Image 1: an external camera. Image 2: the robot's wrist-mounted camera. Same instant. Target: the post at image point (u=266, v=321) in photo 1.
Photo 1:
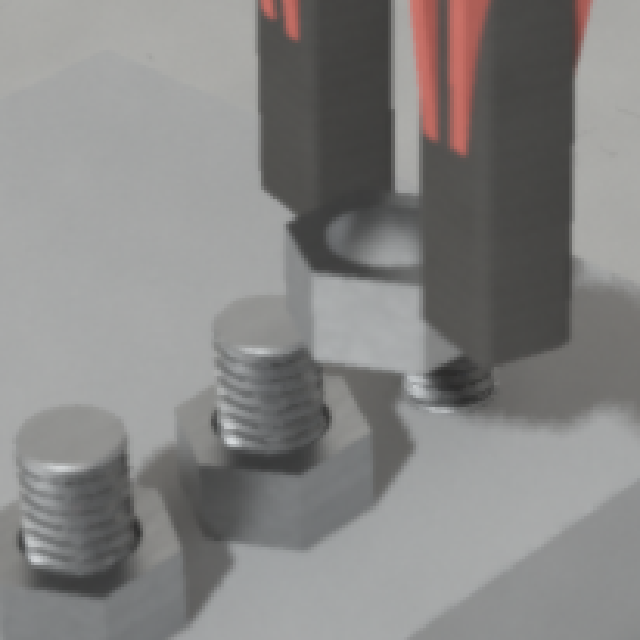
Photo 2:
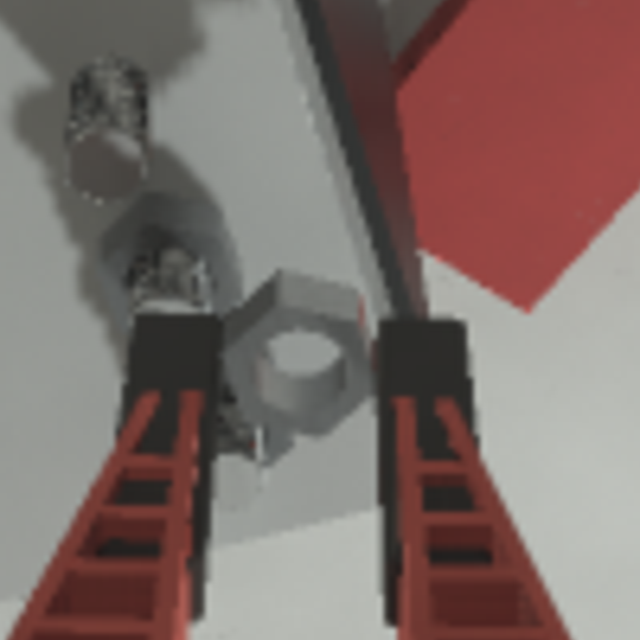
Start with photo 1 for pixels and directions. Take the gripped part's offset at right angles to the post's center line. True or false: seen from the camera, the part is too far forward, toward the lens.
True
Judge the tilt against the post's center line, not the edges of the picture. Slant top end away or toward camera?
toward
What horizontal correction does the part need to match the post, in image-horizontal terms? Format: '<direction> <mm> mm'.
left 8.6 mm
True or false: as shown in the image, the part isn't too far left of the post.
True
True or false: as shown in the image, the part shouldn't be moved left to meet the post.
False
